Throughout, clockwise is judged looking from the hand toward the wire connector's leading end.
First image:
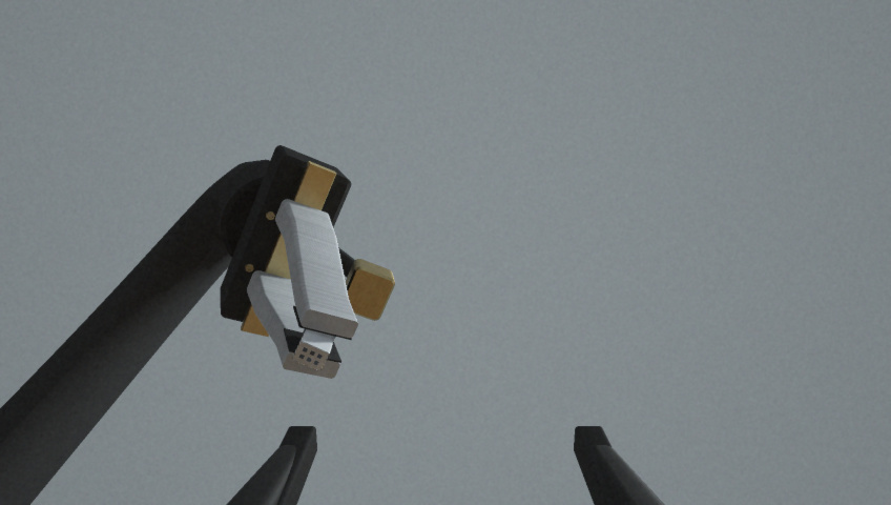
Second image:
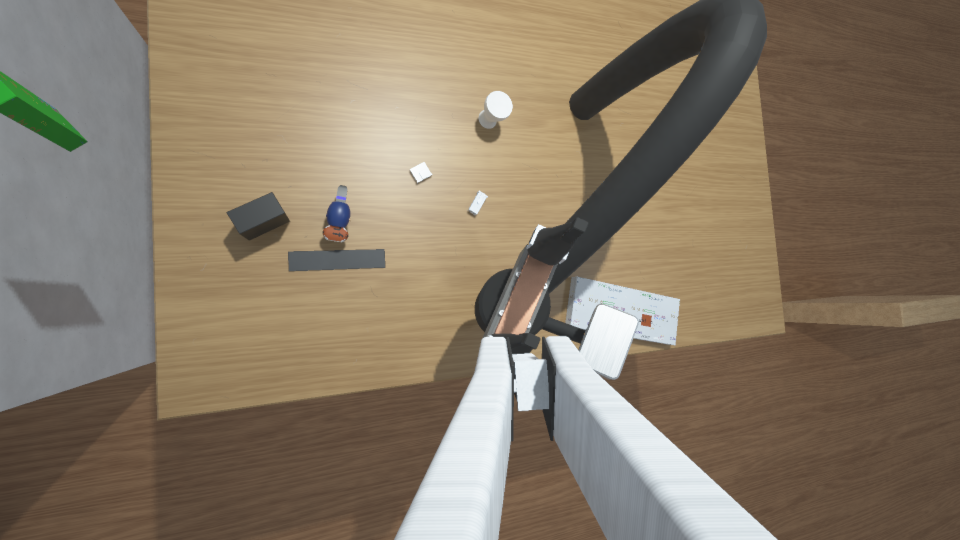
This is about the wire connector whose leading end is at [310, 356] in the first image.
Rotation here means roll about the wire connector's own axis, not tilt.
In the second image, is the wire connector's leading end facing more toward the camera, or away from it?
away
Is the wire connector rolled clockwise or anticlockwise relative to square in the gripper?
anticlockwise
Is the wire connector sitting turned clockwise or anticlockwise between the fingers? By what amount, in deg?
anticlockwise, 3.3 degrees
